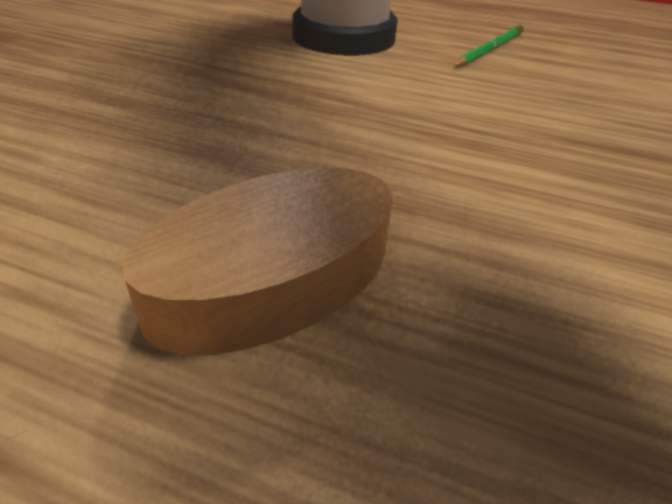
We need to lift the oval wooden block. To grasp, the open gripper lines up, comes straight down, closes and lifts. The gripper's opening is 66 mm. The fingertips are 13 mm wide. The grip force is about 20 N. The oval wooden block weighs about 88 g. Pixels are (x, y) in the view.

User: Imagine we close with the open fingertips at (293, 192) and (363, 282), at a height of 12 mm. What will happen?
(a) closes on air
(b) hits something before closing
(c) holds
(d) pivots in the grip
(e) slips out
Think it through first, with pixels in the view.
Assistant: Way in: clear.
The fingers overlap it by 15 mm from their tips.
Width at the pads: 57 mm
Once gripped, the pads press on it about 15° from head-on.
Weight: about 88 g
Center of mass: (272, 251), 25 mm horizontally from the middle of where it's gripped
The pads can hold that.
Answer: c
